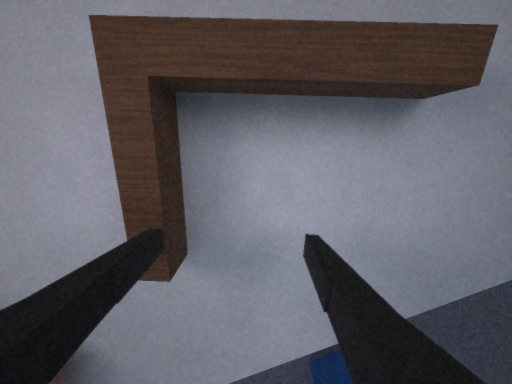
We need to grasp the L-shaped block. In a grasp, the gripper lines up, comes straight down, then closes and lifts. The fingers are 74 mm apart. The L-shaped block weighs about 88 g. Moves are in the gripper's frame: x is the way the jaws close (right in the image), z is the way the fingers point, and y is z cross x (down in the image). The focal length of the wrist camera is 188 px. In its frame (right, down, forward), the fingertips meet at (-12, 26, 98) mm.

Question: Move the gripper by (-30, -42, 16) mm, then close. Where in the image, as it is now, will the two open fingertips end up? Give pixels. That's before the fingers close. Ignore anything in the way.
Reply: (114, 153) and (249, 158)

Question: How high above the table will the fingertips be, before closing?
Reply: 12 mm

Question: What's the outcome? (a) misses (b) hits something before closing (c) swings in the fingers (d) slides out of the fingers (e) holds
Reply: e
